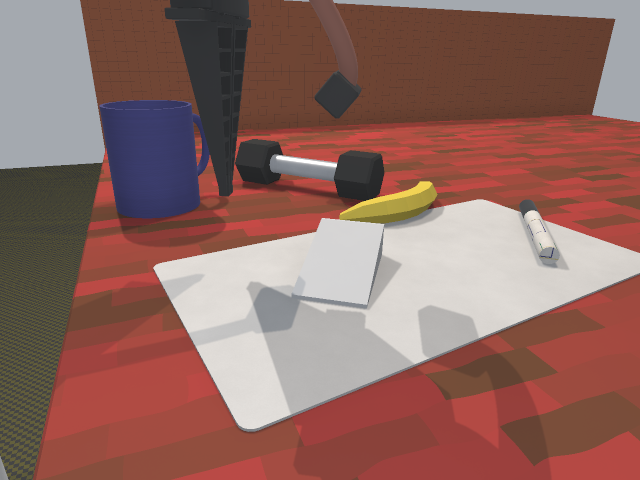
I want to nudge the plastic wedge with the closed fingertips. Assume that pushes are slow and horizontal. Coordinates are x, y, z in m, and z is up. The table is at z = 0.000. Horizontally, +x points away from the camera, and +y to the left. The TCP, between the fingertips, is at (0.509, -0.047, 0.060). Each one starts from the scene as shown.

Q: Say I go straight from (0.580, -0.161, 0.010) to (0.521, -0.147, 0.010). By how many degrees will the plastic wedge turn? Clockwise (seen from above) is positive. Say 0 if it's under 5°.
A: 0

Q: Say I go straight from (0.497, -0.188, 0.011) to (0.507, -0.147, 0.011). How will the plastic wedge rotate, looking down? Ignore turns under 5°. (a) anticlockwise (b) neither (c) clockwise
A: a

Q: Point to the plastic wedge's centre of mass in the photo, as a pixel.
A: (344, 256)

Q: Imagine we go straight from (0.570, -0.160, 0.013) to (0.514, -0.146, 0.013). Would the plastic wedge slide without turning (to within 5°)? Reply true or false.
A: true
